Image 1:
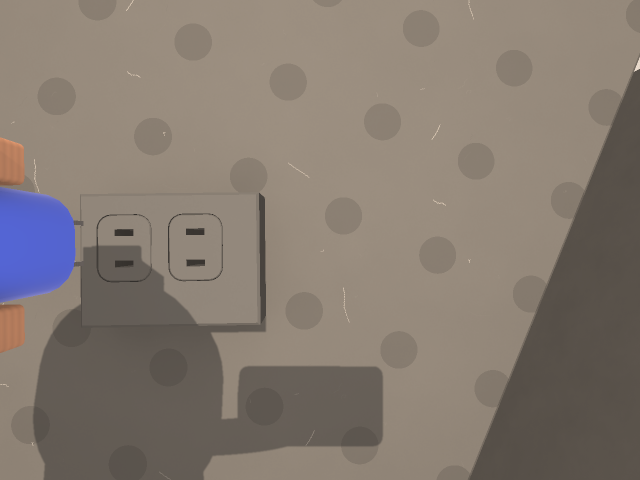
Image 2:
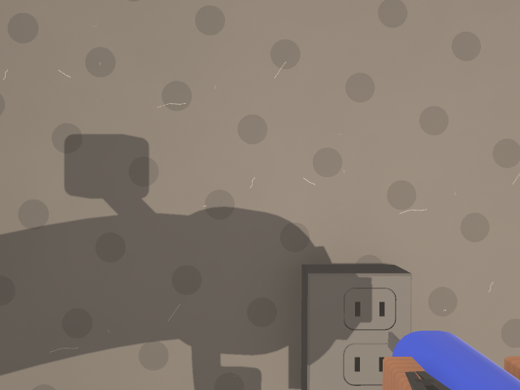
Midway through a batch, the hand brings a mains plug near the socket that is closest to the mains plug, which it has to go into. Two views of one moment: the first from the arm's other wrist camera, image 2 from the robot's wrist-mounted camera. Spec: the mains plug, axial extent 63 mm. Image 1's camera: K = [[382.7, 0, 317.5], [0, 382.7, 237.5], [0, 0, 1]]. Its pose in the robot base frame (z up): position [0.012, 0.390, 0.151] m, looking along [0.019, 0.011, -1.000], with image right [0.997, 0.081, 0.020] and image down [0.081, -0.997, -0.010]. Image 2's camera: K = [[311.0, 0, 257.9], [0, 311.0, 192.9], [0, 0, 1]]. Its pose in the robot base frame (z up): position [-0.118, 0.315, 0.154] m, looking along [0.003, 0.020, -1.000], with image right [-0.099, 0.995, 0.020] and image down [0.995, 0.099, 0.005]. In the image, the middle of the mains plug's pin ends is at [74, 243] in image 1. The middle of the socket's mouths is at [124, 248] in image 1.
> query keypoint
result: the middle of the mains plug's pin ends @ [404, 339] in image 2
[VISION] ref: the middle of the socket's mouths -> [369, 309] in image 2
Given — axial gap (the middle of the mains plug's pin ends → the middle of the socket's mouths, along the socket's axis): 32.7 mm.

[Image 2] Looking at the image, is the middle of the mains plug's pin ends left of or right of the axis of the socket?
Right
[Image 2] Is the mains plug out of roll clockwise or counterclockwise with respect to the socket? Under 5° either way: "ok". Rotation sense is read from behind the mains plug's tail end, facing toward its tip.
ok
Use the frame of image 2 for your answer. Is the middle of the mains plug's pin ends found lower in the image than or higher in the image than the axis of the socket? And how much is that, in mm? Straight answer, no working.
Lower, 0.1 mm
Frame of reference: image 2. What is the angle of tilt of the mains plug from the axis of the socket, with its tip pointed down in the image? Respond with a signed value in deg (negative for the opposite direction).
0
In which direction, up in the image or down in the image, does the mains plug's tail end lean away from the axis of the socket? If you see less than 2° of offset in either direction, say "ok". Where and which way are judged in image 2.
ok
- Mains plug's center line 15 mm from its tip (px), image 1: [41, 244]
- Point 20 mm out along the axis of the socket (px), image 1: [96, 249]
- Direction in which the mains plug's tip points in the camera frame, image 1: [-0.01, 0.01, 1.00]
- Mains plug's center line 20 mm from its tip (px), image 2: [432, 365]
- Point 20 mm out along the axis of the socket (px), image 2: [386, 325]
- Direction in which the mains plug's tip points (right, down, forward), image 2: [-0.02, 0.00, 1.00]
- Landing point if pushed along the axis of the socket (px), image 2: [373, 309]
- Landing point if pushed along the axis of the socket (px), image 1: [124, 243]
